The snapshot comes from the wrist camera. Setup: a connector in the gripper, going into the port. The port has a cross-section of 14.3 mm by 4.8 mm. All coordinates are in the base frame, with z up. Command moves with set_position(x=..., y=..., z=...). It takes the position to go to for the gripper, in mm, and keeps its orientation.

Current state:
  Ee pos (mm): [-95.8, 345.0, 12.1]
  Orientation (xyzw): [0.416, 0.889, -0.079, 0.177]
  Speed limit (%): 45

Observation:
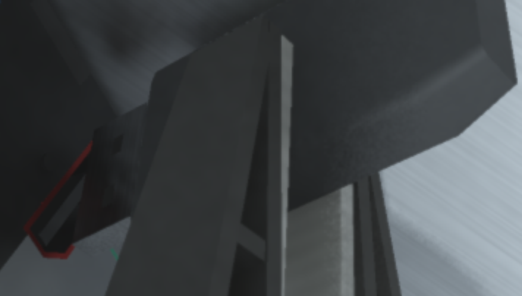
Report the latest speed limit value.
45%
